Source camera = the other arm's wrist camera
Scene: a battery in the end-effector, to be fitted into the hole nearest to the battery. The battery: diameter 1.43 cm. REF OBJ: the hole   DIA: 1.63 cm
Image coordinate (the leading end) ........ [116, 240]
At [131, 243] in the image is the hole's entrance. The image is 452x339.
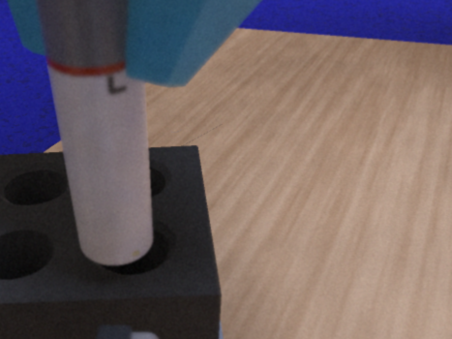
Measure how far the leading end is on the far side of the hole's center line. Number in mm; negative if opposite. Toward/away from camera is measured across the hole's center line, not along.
-6.3

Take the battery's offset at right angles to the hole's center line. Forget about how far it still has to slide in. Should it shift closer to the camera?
No

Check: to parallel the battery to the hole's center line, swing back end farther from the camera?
yes

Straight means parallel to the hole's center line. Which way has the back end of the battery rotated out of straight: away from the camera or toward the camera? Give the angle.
Toward the camera, 3°

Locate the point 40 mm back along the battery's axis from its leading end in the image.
[93, 39]

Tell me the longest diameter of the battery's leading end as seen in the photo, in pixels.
72 px

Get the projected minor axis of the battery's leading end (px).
49 px

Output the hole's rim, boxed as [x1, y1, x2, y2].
[94, 220, 169, 269]

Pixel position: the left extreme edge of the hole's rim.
[94, 247]

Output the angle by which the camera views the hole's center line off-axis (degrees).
49°

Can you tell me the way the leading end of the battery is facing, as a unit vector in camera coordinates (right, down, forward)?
[0.04, 0.74, 0.67]

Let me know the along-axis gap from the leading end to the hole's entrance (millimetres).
6.7 mm
